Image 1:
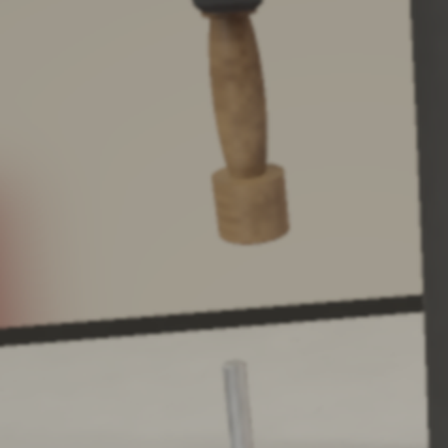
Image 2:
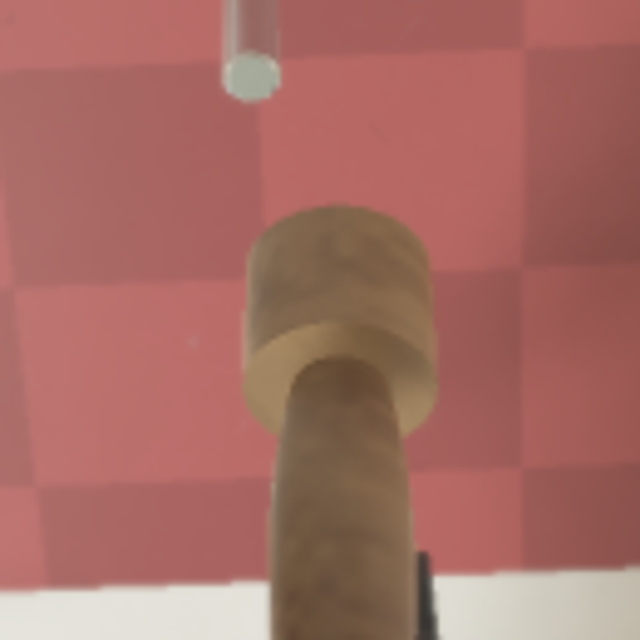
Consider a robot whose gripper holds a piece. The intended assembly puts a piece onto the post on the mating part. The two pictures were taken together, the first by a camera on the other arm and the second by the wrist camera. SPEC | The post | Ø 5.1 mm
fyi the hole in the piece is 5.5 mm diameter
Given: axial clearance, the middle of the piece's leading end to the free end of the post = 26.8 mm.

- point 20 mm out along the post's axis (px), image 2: (252, 211)
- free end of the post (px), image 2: (251, 79)
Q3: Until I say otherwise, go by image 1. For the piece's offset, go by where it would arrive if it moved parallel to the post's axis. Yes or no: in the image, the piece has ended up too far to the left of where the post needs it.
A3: No
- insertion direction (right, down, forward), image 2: [0.00, -0.42, 0.91]
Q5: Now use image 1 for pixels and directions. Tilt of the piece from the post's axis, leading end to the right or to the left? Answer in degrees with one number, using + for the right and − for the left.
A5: 2
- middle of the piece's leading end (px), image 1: (254, 232)
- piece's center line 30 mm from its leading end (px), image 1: (236, 77)
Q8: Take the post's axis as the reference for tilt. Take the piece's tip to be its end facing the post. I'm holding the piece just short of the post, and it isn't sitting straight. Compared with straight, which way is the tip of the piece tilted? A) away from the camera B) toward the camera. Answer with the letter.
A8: A
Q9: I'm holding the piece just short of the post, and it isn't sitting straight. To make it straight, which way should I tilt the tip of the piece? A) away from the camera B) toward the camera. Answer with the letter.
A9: B
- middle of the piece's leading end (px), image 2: (338, 268)
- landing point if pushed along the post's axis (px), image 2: (327, 84)
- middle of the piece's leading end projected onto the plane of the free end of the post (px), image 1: (265, 360)
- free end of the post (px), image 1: (233, 362)
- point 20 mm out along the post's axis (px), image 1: (224, 267)
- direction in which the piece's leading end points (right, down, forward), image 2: [0.03, -0.58, 0.81]
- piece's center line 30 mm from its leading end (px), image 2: (341, 599)
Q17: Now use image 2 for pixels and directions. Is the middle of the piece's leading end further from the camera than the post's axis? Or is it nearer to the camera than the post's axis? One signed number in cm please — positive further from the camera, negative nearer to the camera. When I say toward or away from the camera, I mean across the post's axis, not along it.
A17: 0.08
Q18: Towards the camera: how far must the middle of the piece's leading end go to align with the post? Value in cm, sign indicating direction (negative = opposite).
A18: 0.08
